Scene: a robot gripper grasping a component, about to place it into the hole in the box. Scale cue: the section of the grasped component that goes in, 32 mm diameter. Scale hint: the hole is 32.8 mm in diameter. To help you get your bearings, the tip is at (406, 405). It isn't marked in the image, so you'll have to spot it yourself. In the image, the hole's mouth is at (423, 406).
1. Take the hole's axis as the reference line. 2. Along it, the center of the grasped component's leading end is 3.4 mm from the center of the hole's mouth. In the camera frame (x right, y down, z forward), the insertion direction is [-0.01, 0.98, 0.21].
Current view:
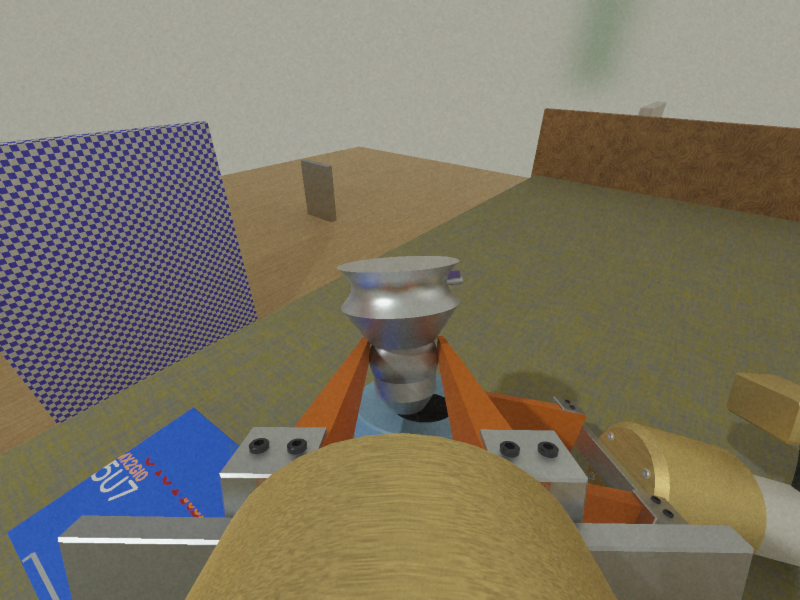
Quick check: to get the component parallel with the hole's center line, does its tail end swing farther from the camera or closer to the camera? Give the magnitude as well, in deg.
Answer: Farther, 0.7 deg

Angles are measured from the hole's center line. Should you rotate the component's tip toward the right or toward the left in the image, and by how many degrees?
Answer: Toward the left, 3.7°

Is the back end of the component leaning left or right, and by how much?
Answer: Left, 3.7°

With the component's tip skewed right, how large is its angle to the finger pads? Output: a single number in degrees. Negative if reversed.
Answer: +3.7

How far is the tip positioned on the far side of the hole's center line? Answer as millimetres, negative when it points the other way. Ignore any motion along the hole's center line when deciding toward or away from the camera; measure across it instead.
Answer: -6

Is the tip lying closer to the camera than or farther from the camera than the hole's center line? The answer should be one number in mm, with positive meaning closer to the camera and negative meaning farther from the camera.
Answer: +6

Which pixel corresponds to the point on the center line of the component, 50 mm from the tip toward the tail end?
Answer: (401, 312)

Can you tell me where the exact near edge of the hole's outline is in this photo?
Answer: (423, 422)

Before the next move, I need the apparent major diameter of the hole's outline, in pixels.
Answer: 61 px

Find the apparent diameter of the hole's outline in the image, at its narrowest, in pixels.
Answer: 30 px

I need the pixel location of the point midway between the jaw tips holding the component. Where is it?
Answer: (403, 344)

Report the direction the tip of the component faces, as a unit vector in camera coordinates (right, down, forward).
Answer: [0.06, 0.97, 0.22]

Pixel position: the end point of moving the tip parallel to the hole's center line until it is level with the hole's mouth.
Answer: (406, 411)

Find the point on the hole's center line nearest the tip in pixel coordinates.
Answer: (423, 400)

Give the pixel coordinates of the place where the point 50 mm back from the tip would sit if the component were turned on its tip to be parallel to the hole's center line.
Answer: (407, 312)
